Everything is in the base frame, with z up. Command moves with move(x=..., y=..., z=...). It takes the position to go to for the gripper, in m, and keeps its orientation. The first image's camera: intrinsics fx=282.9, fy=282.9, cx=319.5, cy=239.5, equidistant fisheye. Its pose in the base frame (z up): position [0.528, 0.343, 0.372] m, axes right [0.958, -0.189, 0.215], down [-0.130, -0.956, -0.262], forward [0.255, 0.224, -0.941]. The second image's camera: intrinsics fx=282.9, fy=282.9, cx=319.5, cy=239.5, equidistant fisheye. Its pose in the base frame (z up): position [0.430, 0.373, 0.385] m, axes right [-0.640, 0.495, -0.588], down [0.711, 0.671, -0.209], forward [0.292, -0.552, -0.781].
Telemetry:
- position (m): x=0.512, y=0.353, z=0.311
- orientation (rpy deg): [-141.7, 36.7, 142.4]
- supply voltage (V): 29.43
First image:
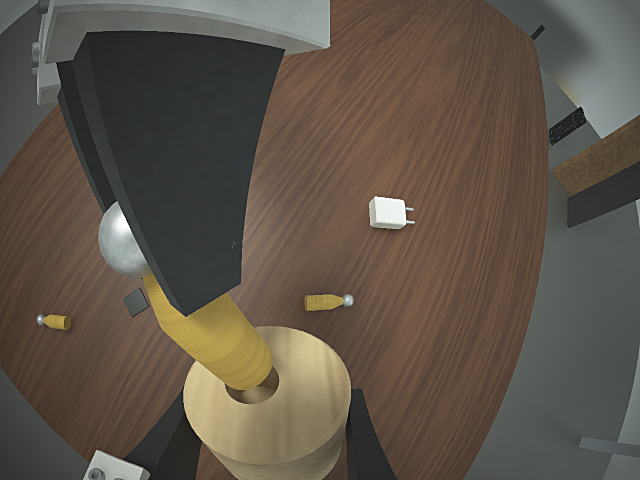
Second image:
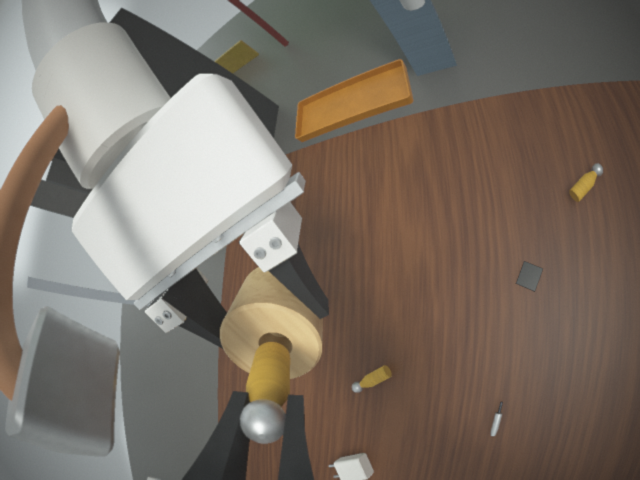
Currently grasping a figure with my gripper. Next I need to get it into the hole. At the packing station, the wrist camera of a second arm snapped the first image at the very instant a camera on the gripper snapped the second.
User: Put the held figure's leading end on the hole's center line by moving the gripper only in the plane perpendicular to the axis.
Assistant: move(x=0.512, y=0.353, z=0.311)
